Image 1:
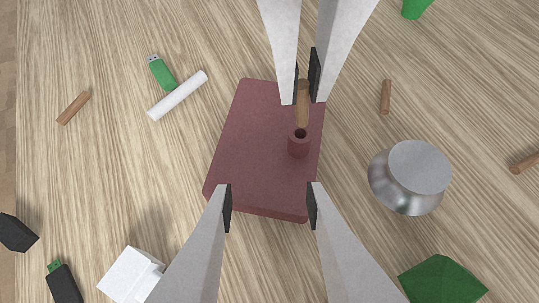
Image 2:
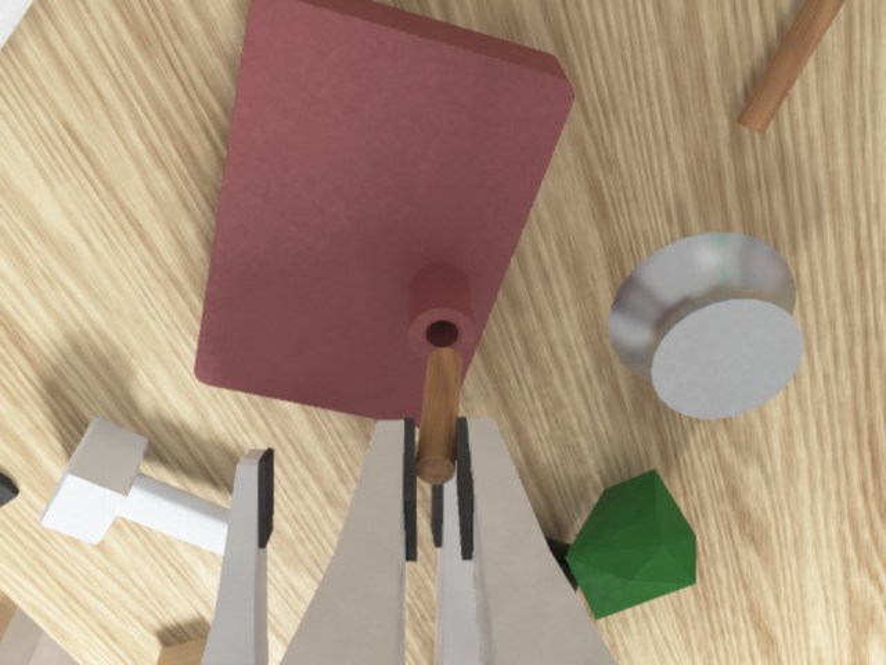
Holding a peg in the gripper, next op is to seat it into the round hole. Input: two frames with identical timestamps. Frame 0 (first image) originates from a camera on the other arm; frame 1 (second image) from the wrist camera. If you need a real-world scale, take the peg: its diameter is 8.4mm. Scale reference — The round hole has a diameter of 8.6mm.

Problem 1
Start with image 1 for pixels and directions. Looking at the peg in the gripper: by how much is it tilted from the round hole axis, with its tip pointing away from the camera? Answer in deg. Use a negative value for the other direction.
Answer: 2

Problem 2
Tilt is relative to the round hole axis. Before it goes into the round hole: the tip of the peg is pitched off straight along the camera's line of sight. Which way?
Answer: Away from the lens

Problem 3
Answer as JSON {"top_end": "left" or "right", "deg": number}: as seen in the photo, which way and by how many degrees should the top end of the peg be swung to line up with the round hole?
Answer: {"top_end": "right", "deg": 5}

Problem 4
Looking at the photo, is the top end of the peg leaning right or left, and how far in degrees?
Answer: Left, 5°

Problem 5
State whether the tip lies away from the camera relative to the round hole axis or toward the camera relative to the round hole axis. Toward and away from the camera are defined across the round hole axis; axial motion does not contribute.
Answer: Away
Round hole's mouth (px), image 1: (300, 132)
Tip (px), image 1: (302, 122)
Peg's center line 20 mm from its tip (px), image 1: (302, 104)
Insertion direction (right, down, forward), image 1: [0.02, 0.48, 0.88]
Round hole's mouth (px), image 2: (442, 336)
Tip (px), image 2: (444, 361)
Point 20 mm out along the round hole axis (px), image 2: (444, 384)
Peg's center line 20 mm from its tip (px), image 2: (440, 414)
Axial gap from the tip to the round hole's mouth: 12 mm
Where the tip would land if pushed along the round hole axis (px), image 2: (443, 334)
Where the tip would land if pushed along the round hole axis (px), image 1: (300, 132)
